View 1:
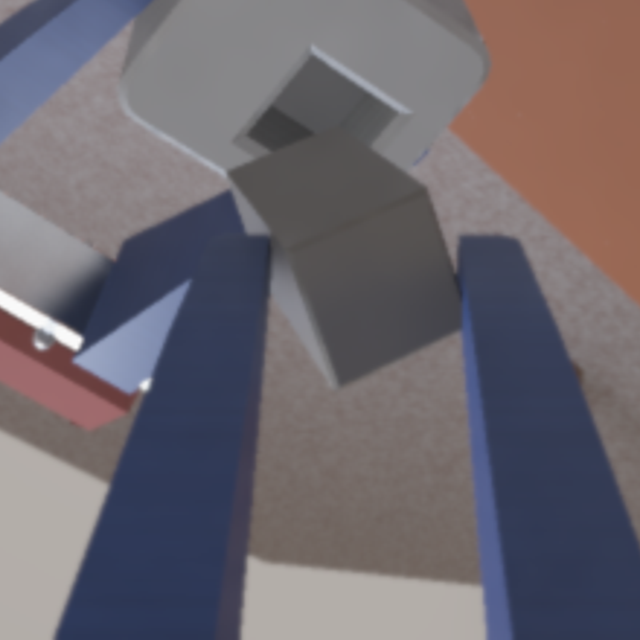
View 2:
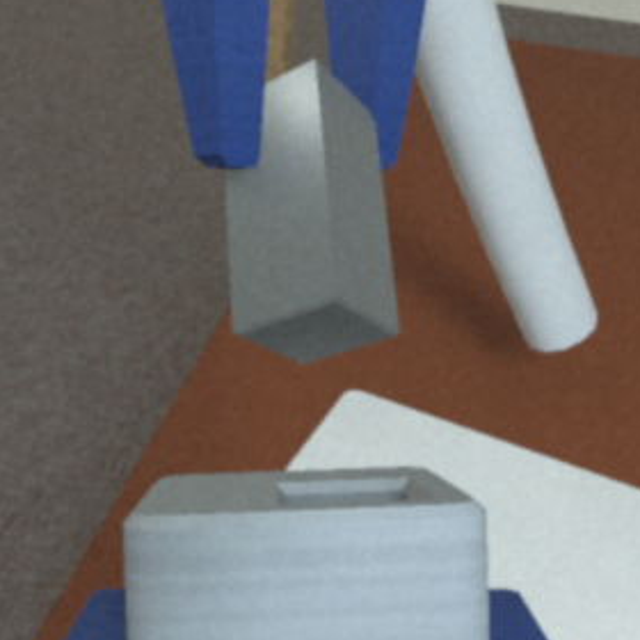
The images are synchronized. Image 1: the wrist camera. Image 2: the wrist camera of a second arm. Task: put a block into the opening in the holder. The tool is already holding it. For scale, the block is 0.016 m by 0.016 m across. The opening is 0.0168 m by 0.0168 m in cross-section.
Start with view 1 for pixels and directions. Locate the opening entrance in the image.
(323, 128)
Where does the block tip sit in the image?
(300, 202)
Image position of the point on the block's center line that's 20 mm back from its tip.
(341, 245)
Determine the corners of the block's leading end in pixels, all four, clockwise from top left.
(229, 173), (334, 129), (368, 231), (266, 277)
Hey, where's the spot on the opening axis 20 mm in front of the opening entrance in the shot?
(332, 201)
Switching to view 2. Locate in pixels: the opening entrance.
(349, 490)
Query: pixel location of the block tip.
(318, 335)
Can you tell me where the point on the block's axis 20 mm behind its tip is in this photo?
(307, 203)
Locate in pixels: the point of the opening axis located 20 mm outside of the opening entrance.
(345, 343)
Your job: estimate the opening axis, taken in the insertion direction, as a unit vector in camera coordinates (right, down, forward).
[0.03, 1.00, 0.03]
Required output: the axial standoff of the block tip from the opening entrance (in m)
0.0210
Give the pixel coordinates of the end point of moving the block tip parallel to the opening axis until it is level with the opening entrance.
(322, 493)
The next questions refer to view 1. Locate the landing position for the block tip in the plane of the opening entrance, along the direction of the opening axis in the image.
(294, 126)
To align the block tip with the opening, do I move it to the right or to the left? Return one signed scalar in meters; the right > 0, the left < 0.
0.0043
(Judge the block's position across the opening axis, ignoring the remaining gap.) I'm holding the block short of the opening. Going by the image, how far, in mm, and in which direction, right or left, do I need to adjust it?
4.3 mm, right
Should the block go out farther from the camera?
Yes
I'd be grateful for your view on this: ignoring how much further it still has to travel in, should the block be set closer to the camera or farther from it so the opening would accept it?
farther
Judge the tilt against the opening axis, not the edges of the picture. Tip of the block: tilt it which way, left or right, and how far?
13° to the right
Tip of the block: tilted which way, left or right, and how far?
13° to the left
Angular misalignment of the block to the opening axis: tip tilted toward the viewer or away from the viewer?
away
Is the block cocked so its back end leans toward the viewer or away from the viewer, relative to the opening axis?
toward
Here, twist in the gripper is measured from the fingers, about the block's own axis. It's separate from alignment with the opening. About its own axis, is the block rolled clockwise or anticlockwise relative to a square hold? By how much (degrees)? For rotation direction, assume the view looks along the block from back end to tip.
19° anticlockwise
